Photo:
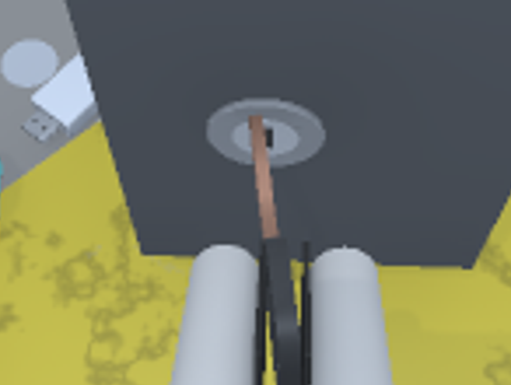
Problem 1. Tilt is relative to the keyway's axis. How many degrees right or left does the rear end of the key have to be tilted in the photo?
8° left.
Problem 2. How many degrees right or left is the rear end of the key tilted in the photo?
8° right.
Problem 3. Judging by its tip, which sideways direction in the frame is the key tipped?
Left
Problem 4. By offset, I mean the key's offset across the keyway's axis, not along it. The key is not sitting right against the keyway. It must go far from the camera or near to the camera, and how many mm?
Far from the camera, by 7 mm.
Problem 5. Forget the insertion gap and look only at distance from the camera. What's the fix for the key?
Move it away from the camera.
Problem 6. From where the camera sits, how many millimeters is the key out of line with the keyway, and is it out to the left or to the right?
2 mm, to the left
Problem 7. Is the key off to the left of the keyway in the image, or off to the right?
It's off to the left.
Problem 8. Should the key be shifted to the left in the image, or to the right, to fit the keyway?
It should be shifted to the right.
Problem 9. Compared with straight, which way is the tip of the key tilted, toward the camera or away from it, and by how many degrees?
Away from the camera, 10°
